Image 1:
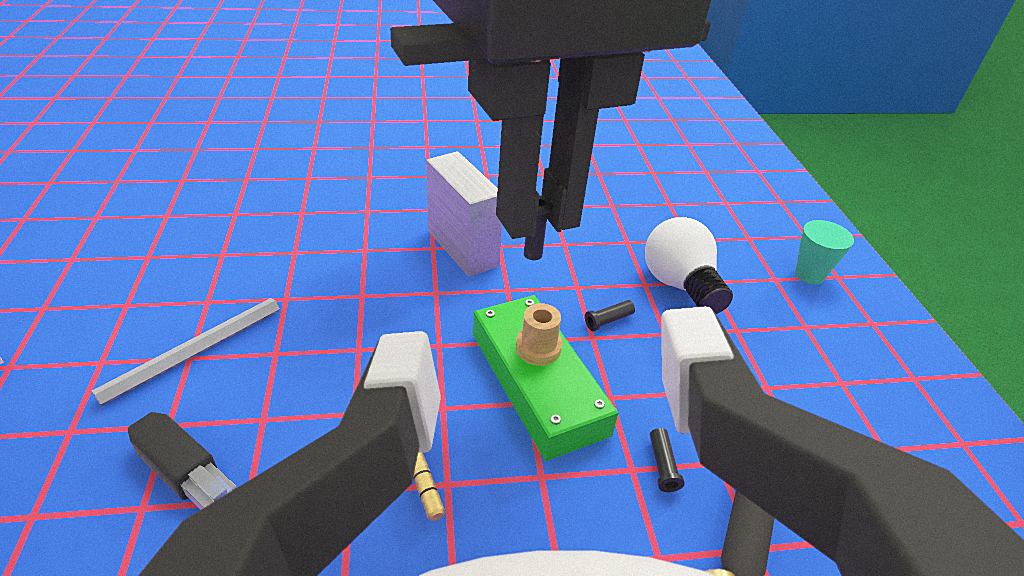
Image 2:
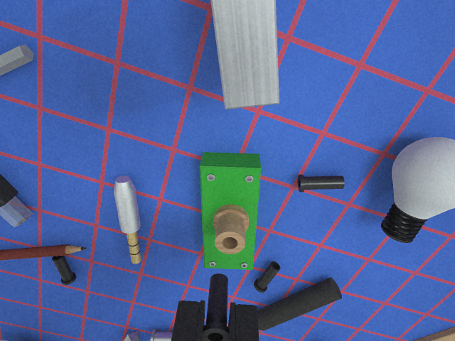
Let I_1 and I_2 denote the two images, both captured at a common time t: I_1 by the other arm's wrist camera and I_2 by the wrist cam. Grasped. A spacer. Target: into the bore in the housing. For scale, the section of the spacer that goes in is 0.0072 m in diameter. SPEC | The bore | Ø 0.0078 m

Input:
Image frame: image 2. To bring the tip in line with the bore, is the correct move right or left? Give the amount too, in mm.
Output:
right, 3.6 mm
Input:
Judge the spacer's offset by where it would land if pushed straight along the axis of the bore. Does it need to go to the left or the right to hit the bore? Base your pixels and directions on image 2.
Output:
right
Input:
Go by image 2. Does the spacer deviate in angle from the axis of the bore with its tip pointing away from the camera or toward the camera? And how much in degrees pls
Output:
away, 1°
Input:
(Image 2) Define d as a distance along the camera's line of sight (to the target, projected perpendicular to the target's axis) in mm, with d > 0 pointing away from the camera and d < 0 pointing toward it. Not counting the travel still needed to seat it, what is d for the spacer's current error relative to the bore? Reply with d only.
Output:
-6.6
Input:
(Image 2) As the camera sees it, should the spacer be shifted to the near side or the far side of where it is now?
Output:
the far side
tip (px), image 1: (533, 254)
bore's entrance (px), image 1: (542, 316)
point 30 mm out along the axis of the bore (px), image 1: (549, 257)
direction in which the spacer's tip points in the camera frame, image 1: [-0.07, 0.76, 0.64]
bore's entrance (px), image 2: (229, 243)
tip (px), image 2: (219, 279)
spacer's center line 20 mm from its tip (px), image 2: (216, 328)
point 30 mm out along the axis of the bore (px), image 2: (227, 297)
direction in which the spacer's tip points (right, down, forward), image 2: [0.03, -0.49, 0.87]
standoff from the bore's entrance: 27.1 mm
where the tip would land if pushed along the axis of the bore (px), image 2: (223, 232)
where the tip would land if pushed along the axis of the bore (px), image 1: (527, 307)
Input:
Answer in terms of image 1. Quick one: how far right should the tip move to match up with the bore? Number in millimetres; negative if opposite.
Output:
6.3
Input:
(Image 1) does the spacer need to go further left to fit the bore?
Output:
no
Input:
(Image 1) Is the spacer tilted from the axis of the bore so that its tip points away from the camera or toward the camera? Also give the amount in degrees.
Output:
toward, 1°
